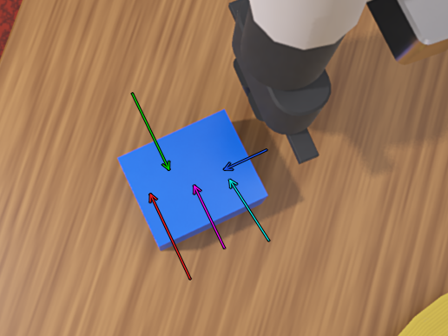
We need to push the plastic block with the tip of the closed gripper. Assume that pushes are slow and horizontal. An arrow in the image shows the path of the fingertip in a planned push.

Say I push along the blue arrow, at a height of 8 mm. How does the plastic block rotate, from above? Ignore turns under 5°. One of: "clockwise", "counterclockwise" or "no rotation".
no rotation

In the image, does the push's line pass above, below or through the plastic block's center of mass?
Through it

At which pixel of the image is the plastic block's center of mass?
[191, 181]

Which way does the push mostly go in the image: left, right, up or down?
left

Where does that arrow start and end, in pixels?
From [266, 149] to [224, 169]
